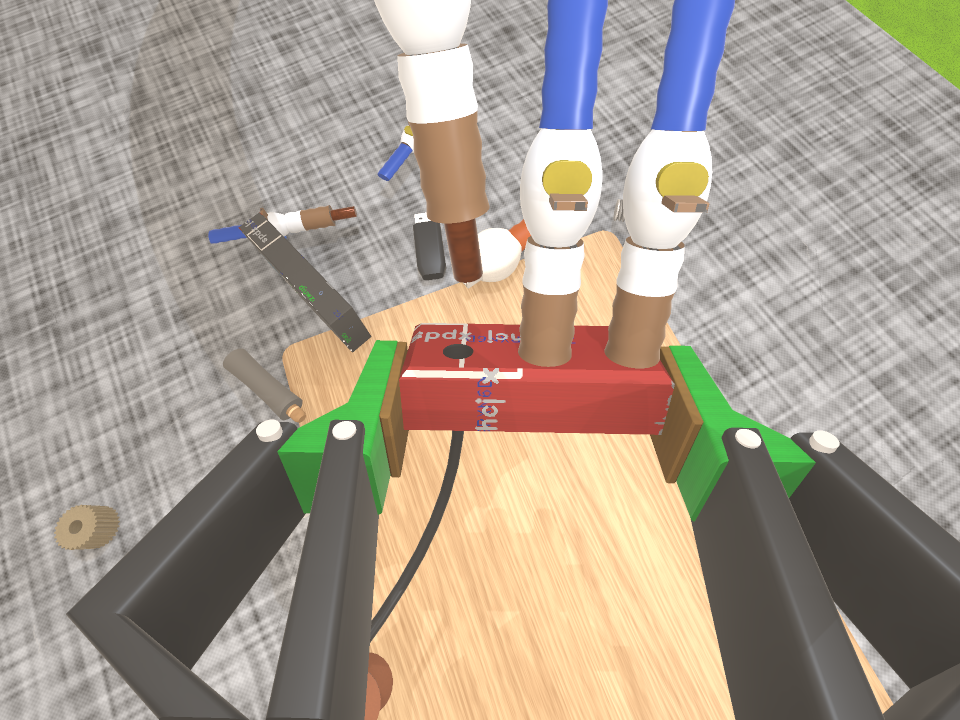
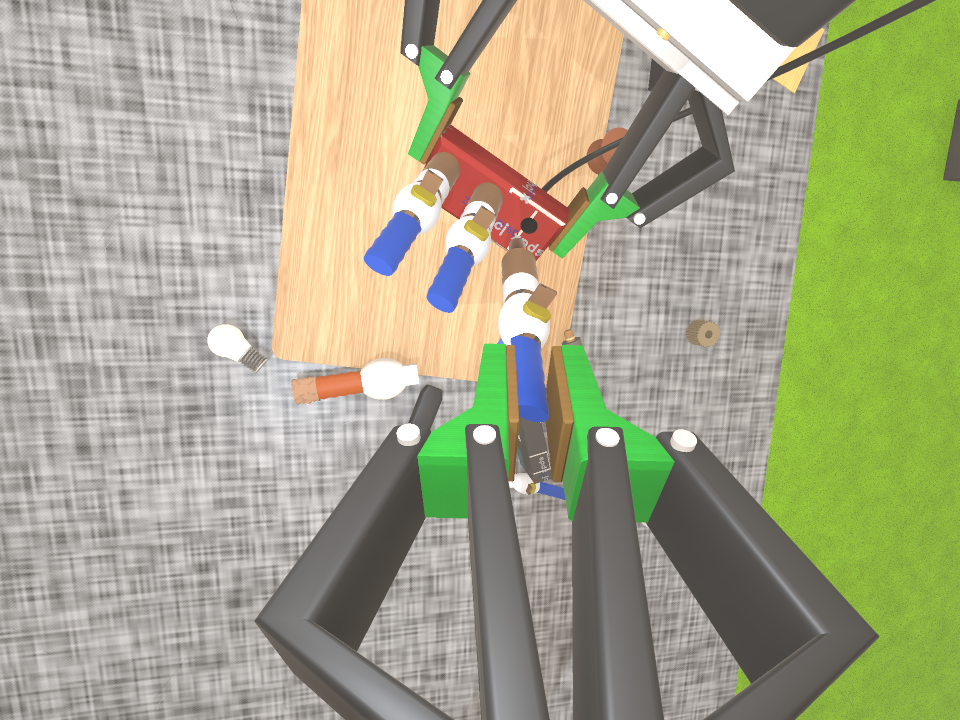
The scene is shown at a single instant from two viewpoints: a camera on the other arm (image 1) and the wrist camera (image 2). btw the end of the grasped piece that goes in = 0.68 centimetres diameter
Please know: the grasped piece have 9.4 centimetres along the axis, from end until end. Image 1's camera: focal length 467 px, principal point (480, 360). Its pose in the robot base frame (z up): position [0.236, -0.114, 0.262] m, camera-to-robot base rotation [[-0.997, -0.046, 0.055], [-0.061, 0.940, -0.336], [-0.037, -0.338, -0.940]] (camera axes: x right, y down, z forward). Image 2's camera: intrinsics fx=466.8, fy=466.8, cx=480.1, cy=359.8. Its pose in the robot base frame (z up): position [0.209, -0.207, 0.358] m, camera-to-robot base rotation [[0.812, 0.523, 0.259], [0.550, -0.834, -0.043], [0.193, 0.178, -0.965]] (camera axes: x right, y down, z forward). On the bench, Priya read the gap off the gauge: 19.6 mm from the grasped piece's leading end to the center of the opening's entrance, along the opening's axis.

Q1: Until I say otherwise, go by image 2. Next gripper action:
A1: Tilt the grasped piece's rear end 10° left and 4° to the far side, pivoting on its tip. Shift the grasped piece 3 mm right. Then slide it straight in.
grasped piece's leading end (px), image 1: (468, 275)
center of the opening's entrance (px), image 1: (458, 351)
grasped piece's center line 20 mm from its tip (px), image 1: (454, 187)
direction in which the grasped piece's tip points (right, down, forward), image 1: [0.13, 0.78, 0.61]
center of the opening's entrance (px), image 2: (529, 225)
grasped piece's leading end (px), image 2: (517, 245)
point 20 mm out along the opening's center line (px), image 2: (522, 248)
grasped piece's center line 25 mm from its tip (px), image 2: (519, 276)
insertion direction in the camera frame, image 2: [0.20, -0.66, 0.72]
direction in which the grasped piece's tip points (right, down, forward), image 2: [0.02, -0.65, 0.76]
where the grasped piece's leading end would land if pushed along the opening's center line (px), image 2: (523, 223)
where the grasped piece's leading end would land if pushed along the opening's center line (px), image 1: (468, 350)
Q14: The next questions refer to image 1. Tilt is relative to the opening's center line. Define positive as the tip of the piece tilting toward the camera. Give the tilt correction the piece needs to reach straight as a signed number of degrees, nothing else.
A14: 7
